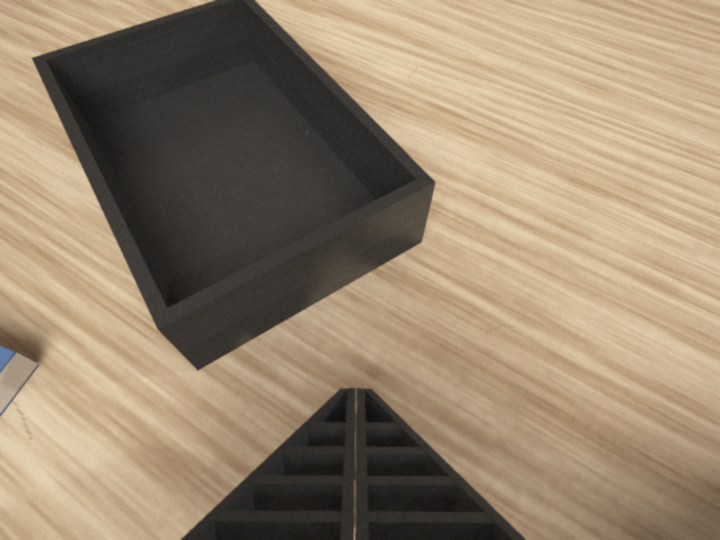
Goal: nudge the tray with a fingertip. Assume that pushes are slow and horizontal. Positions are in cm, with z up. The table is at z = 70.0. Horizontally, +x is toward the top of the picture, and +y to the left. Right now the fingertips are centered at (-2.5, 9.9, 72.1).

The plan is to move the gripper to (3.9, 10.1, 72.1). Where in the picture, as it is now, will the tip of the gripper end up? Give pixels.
(348, 202)

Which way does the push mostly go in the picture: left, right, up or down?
up

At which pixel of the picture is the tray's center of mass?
(228, 159)

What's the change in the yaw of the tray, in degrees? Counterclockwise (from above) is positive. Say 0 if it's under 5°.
11
